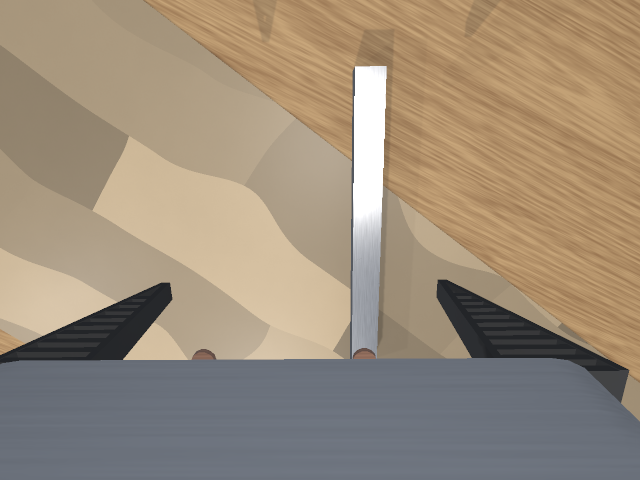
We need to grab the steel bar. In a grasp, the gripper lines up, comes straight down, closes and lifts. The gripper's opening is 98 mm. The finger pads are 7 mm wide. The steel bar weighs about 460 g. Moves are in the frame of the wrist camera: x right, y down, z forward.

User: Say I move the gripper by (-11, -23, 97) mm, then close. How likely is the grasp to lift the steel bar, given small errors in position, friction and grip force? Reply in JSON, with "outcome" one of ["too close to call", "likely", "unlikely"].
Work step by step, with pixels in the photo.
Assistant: Open fingertips: (214, 233) and (371, 231)
Their height above the table: 4 mm
Way in: a finger hits the steel bar at (380, 244).
Answer: {"outcome": "unlikely"}

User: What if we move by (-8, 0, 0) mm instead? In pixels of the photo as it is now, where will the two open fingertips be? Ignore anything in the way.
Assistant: (149, 291) and (414, 288)

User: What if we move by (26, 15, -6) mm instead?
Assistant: (238, 336) and (517, 334)
